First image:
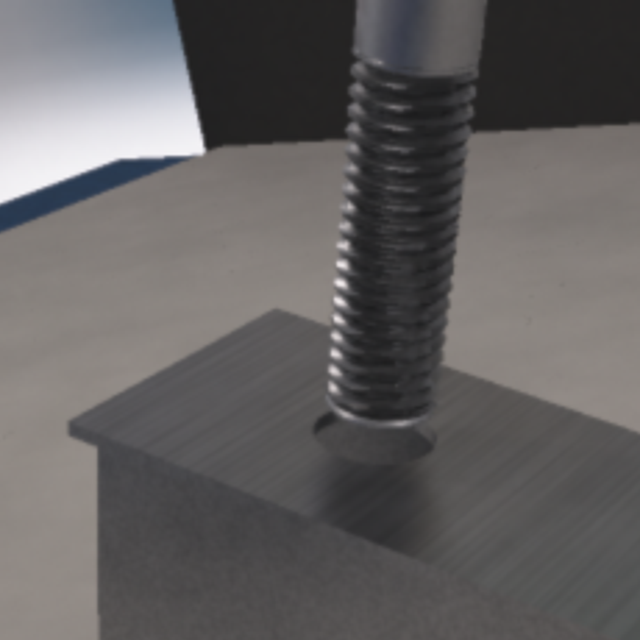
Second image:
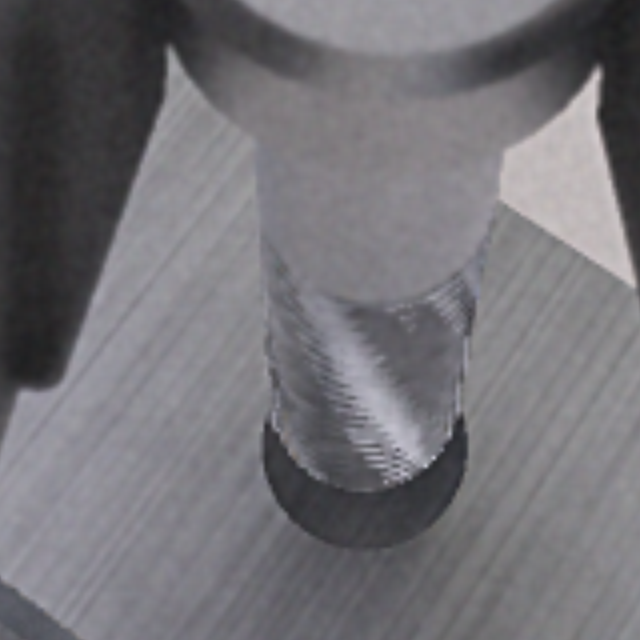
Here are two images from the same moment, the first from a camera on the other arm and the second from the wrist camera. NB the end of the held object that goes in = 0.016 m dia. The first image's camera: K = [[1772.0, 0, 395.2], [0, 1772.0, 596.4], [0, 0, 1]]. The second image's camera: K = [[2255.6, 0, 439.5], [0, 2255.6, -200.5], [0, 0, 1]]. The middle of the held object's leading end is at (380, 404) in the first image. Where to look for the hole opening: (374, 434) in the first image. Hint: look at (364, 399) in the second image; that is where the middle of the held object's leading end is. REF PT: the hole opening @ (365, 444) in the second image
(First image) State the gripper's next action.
Move the held object 2.2 mm further from the camera. Then guide it straight in.
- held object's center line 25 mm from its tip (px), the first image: (398, 233)
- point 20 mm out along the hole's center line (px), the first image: (386, 302)
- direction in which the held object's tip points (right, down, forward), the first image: [-0.10, 0.83, 0.55]
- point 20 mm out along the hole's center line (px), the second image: (371, 375)
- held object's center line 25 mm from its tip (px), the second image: (369, 302)
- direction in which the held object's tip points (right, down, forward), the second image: [-0.05, 0.51, 0.86]
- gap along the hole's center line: 5.8 mm
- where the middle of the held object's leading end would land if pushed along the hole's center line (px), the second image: (362, 418)
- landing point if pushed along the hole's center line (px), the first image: (377, 441)
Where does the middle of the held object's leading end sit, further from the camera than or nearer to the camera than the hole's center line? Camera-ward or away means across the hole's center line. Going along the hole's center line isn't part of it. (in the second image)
further
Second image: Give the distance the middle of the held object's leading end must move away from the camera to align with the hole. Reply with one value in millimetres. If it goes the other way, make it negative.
-2.2
